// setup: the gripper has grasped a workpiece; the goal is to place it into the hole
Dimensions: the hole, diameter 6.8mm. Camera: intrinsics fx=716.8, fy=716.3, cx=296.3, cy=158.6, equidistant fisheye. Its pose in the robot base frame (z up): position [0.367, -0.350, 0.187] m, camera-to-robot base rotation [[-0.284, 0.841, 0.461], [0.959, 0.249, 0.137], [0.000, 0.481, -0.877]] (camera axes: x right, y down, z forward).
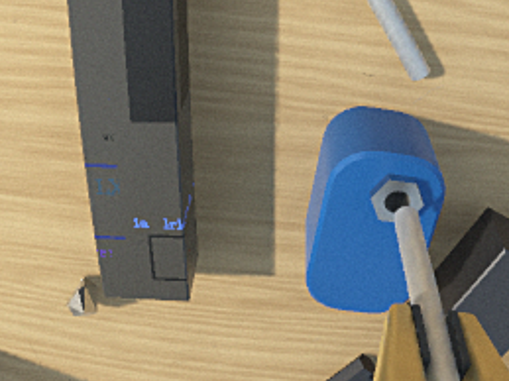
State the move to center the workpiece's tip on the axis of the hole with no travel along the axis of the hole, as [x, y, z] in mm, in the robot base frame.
[0.6, -1.1, 0.0]

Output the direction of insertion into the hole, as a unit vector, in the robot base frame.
[0.00, 0.00, -1.00]

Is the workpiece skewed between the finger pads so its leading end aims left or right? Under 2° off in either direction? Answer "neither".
neither

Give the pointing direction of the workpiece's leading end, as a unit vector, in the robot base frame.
[0.00, 0.00, -1.00]
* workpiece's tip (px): [406, 216]
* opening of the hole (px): [397, 202]
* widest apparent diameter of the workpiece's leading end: 25 px
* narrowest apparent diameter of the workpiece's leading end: 21 px
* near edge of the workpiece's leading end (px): [403, 206]
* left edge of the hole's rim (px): [384, 205]
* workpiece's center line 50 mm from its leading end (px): [437, 357]
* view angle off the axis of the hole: 33.1°
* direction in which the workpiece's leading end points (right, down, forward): [0.00, -0.48, 0.88]
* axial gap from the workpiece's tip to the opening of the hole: 7 mm
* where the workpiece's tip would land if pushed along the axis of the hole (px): [402, 201]
